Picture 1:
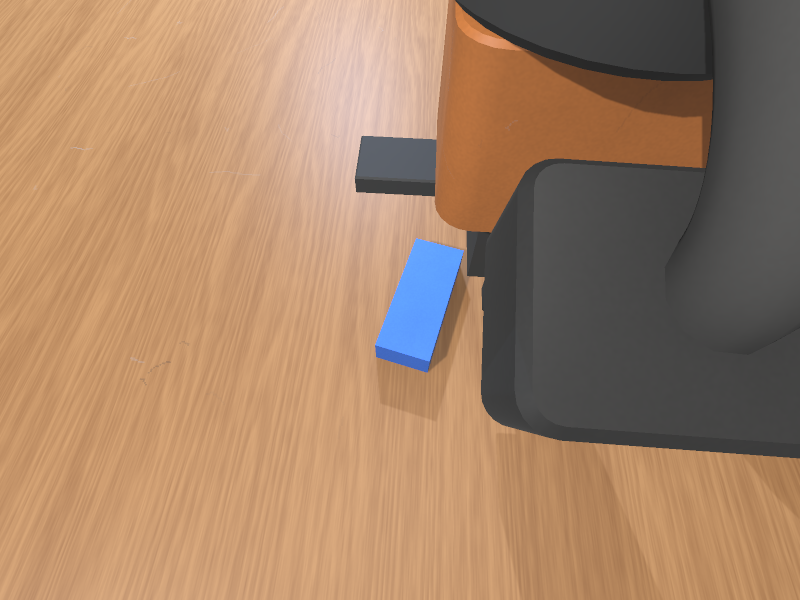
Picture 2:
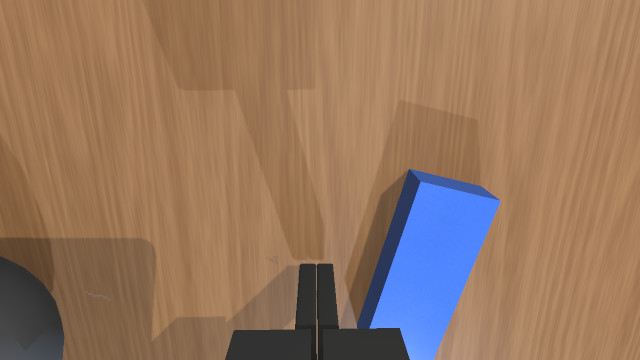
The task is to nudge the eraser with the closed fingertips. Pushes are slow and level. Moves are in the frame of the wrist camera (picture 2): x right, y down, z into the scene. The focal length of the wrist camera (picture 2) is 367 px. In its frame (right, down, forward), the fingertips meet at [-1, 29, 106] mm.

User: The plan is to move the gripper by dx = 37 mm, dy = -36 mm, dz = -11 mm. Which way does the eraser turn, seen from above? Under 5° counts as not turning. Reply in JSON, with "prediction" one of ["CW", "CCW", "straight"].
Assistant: {"prediction": "CW"}
